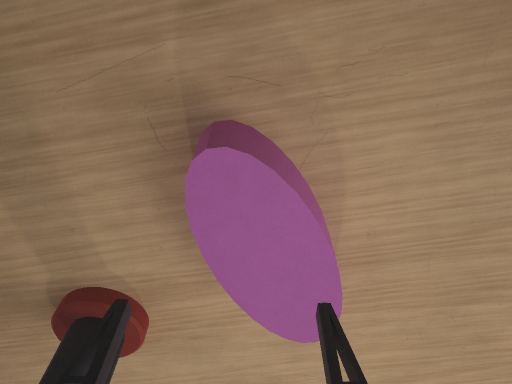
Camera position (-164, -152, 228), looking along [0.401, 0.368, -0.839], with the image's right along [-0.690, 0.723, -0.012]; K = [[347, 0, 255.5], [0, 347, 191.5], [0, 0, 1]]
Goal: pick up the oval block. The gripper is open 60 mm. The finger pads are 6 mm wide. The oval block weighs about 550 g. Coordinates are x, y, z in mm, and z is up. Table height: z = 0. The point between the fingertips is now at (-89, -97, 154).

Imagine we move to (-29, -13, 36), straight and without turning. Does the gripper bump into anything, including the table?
Yes.

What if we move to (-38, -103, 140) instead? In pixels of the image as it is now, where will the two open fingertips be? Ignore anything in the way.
(59, 329) and (206, 331)

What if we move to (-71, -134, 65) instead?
(103, 148) and (219, 150)

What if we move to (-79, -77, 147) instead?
(167, 328) and (328, 331)

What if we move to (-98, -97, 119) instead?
(170, 222) and (320, 225)
